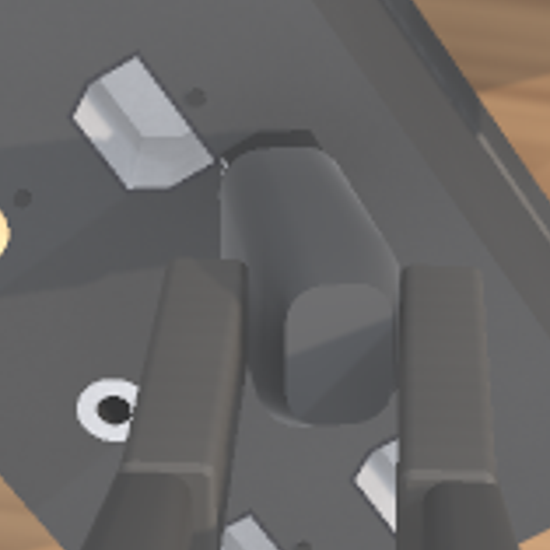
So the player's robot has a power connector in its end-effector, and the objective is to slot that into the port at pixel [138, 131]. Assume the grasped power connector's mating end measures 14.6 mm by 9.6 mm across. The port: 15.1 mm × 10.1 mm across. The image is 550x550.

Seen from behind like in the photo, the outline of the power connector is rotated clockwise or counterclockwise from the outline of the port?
clockwise

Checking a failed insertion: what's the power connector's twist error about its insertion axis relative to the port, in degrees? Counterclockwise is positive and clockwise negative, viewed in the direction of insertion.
-34°

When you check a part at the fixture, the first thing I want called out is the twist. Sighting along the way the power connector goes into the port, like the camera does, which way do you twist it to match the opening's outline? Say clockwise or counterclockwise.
counterclockwise

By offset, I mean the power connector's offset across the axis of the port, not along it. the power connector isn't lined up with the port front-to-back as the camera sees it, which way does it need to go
forward, toward the camera

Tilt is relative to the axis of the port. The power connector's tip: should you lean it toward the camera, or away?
toward

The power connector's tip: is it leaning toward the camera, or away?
away

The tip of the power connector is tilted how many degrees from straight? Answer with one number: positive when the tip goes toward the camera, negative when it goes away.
-16°

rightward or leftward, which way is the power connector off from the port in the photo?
rightward

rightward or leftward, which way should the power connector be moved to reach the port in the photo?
leftward

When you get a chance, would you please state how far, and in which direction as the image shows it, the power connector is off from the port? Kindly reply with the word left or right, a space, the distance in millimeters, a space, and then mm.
right 15 mm

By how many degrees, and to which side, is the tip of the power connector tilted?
8° to the left

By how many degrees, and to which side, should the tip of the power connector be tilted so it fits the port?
8° to the right
